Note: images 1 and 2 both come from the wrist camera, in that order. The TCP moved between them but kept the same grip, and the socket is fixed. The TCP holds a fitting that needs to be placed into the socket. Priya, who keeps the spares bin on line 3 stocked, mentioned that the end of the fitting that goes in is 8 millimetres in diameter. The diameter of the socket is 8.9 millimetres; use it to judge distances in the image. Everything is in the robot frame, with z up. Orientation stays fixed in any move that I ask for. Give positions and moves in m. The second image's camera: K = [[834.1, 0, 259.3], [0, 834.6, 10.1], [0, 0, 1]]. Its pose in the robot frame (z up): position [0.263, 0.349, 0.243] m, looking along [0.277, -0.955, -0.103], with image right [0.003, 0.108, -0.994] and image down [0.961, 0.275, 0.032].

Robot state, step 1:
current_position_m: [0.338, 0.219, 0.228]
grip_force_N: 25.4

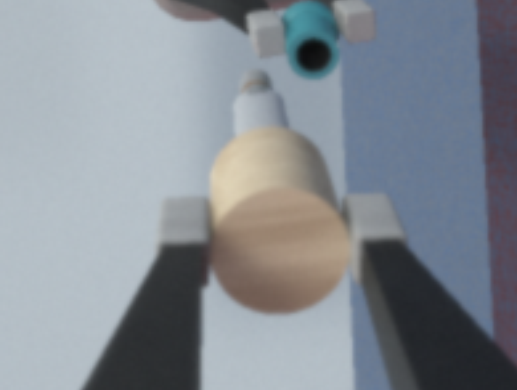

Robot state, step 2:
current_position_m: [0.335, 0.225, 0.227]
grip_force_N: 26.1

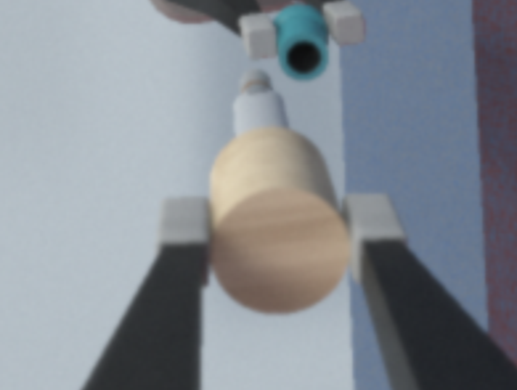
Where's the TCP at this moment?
[0.335, 0.225, 0.227]
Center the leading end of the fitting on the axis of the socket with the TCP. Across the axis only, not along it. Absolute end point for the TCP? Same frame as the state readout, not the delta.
[0.331, 0.226, 0.214]
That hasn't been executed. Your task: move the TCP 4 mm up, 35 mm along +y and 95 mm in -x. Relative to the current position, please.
[-0.095, 0.035, 0.004]
